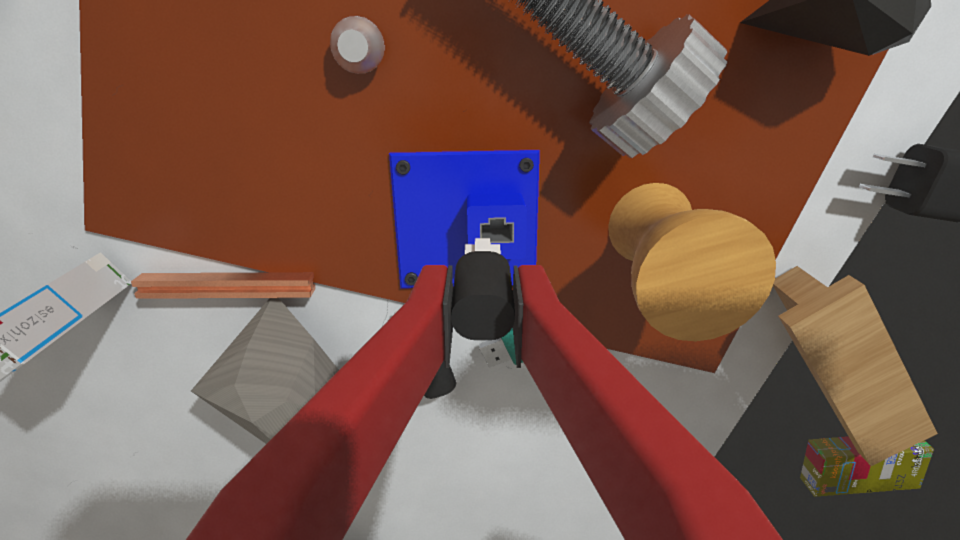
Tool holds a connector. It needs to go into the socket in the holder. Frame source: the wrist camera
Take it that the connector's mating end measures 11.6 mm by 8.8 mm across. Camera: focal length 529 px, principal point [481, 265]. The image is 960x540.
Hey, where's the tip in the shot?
[482, 253]

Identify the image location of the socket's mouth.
[497, 233]

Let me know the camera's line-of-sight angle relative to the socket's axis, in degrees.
21

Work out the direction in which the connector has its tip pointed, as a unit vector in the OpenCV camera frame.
[0.00, -0.40, 0.92]

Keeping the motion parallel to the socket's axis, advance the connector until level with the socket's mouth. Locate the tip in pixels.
[480, 223]

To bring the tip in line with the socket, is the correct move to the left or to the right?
Right

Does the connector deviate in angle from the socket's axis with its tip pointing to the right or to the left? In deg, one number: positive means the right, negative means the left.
+2

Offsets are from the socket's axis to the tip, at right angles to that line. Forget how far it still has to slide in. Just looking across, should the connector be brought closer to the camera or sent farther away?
farther away

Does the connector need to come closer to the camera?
No.
